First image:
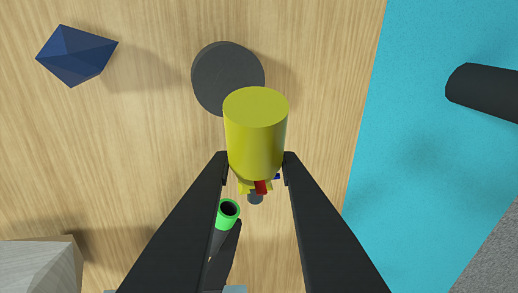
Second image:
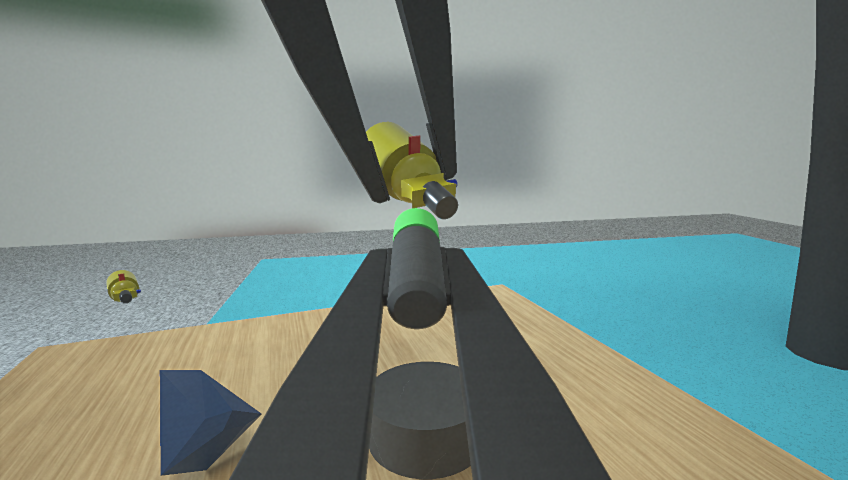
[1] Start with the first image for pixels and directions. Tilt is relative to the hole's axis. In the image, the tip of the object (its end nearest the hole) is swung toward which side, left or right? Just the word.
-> right

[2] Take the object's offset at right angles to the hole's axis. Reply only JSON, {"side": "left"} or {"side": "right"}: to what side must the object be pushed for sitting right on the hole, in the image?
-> {"side": "left"}

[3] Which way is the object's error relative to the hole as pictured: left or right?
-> Right

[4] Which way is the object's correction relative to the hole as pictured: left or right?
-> Left

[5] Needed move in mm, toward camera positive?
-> 5 mm

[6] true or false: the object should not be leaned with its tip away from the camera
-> true

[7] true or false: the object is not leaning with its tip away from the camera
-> false

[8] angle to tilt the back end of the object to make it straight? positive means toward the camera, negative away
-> -17°
